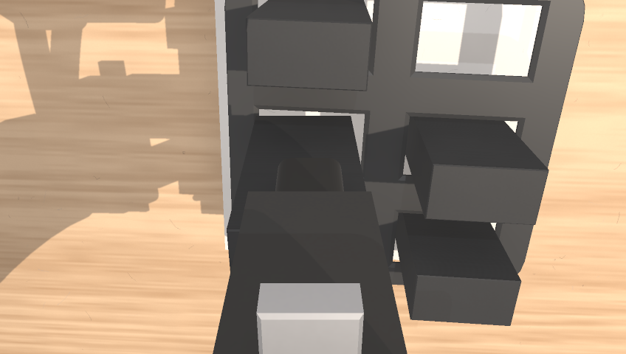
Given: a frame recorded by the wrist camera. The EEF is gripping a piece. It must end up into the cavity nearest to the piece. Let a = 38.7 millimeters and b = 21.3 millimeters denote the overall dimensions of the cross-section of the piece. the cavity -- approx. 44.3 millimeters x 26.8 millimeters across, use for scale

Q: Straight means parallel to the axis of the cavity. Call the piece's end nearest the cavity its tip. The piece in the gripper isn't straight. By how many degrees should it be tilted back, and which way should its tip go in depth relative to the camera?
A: 2°, tip away from the camera
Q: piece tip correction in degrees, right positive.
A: 4
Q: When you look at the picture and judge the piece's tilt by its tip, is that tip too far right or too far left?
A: The tip is too far left.
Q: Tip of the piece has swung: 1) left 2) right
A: 1
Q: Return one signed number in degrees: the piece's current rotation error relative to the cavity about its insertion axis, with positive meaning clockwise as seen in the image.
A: -2
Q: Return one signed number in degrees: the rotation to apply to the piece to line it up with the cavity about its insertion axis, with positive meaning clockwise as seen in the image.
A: 2
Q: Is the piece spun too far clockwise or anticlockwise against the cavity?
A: anticlockwise
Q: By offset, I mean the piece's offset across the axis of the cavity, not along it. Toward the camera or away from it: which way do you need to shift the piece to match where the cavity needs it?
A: Away
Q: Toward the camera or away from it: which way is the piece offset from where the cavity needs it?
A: Toward
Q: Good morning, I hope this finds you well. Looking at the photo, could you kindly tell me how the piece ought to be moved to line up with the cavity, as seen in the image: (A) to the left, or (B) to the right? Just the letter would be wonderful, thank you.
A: B
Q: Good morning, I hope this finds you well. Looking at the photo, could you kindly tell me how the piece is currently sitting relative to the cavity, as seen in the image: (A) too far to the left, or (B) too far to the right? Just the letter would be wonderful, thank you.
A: A
